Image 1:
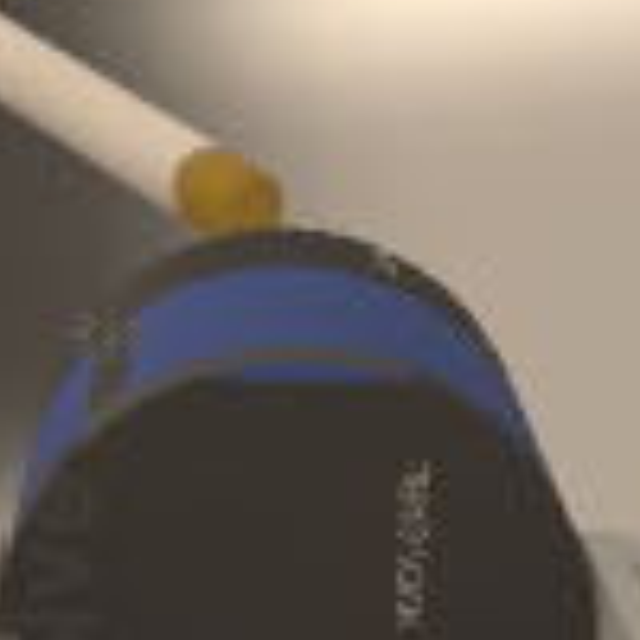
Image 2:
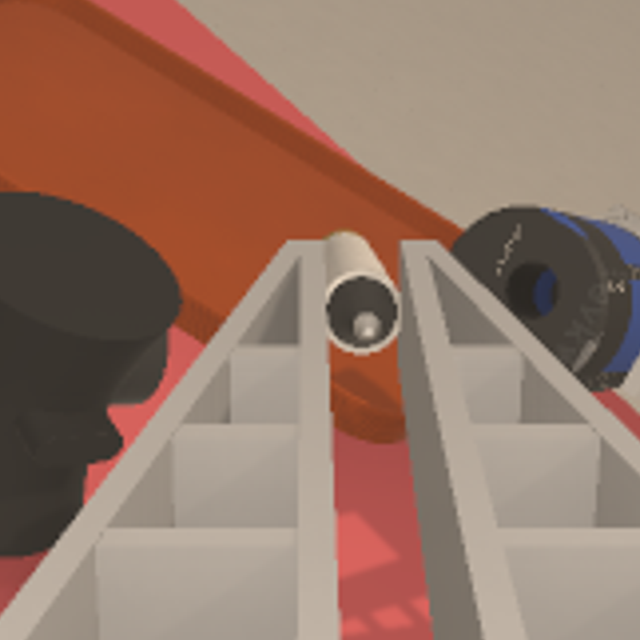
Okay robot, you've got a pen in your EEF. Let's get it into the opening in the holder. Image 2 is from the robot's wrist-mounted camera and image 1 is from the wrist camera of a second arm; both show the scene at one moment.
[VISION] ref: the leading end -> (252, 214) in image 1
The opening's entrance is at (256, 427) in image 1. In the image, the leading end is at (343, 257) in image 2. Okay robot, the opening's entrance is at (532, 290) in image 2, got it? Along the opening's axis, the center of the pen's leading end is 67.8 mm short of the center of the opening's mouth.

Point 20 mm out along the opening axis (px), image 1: (252, 355)
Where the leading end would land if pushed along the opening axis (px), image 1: (266, 408)
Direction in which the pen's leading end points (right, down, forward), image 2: [-0.01, -0.10, 1.00]
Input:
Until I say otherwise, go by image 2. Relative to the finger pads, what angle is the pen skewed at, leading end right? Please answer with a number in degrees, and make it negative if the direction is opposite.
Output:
0
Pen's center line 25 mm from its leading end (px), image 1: (123, 134)
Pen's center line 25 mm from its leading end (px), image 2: (348, 272)
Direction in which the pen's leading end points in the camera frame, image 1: [0.52, 0.43, -0.74]
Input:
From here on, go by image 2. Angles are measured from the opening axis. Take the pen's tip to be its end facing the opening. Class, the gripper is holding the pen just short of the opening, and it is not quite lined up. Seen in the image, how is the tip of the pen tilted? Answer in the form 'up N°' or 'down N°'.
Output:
up 4°
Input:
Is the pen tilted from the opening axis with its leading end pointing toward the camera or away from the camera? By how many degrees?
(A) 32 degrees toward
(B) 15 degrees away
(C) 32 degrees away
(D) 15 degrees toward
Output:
C
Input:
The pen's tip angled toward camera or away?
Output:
away
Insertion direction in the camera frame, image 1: [0.01, 0.34, -0.94]
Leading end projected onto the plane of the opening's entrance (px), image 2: (533, 282)
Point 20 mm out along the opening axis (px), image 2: (484, 284)
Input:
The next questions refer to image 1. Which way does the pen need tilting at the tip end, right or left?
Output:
Left
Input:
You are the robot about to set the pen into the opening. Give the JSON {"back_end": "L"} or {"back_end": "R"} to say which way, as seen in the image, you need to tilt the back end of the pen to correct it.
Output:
{"back_end": "R"}
